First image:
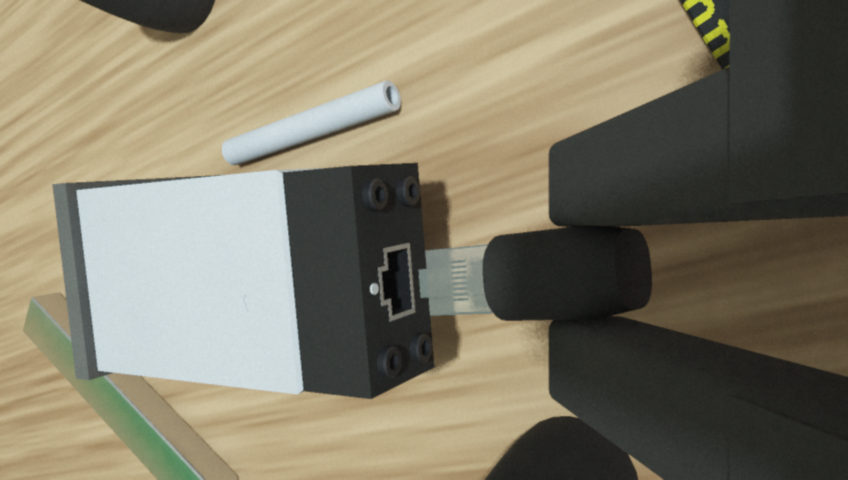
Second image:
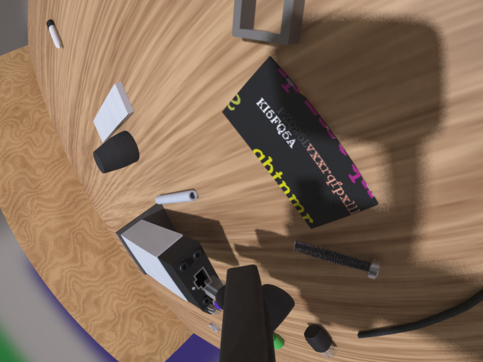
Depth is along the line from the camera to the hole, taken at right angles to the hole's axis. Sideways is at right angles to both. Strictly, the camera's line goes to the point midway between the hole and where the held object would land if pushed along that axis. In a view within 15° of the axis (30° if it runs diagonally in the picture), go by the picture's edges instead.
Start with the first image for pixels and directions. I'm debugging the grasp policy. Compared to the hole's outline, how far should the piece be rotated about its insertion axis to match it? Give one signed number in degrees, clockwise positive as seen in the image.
-6°
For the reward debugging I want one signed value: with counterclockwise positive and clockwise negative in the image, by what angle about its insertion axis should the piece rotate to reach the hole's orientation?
6°
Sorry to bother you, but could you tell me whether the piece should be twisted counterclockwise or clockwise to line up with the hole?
Counterclockwise
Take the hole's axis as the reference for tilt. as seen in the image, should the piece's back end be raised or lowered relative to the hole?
it should be lowered.
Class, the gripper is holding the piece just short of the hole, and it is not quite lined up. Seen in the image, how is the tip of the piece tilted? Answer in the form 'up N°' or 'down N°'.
down 3°
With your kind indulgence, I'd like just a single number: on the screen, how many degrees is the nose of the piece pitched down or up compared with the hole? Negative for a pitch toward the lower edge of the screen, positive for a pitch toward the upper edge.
-3°
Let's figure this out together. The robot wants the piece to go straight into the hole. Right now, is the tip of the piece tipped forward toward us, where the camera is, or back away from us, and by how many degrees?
Back away from us, 8 degrees.
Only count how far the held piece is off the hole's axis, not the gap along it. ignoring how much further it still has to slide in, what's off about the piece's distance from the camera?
it's too close
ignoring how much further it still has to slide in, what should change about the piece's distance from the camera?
make it farther
